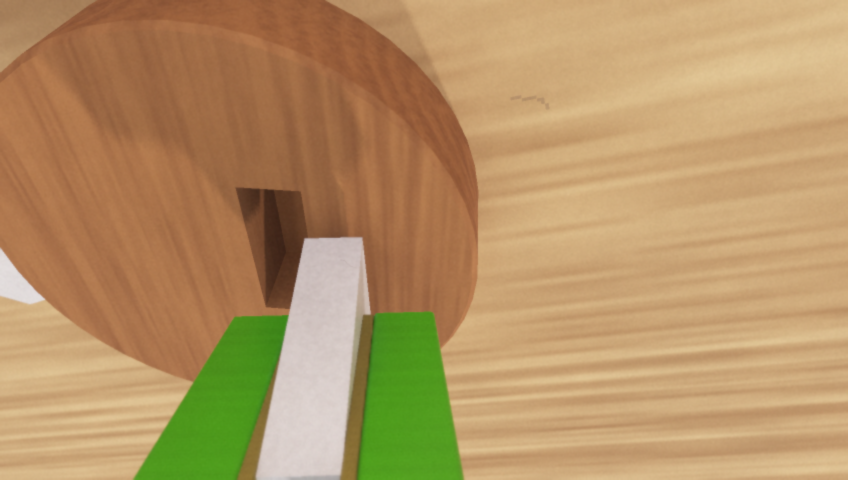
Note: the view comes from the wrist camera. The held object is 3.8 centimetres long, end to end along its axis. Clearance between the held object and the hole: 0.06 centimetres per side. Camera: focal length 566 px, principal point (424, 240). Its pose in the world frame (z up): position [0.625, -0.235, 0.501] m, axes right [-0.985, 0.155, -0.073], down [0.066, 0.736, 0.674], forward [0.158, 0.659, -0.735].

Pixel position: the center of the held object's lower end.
(342, 297)

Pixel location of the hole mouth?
(281, 255)

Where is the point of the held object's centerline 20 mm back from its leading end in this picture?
(330, 400)

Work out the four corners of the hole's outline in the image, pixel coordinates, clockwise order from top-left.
(235, 187), (300, 191), (319, 311), (265, 307)

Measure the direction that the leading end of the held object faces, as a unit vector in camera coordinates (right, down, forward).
[-0.02, -0.66, 0.75]

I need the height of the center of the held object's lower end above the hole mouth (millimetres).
4

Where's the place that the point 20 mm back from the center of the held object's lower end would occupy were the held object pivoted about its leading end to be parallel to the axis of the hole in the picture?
(317, 402)

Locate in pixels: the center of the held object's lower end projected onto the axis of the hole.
(275, 271)

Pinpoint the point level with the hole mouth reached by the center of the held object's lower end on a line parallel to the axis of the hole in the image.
(346, 280)

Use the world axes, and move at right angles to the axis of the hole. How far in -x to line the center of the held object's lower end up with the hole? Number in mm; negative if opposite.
-10

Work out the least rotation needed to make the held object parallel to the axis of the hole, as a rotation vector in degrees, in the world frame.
[0, 6, 0]

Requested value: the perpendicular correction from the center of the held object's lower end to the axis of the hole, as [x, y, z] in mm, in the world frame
[9.6, -7.0, 0.0]

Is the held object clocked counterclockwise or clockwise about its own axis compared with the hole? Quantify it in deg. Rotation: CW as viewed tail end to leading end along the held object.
2° counterclockwise

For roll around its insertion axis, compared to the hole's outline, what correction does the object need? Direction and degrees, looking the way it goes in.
Clockwise 2°

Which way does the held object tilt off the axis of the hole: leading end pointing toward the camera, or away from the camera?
away

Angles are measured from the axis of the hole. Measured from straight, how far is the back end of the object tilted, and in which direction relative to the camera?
3°, toward the camera

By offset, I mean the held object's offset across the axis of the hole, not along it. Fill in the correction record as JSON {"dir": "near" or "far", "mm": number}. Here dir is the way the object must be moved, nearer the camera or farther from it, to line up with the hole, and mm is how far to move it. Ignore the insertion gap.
{"dir": "near", "mm": 2}

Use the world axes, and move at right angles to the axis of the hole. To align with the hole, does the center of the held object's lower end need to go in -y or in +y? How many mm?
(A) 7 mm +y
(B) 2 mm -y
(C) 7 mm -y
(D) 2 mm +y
C

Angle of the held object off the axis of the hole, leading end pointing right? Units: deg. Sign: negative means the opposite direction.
-5
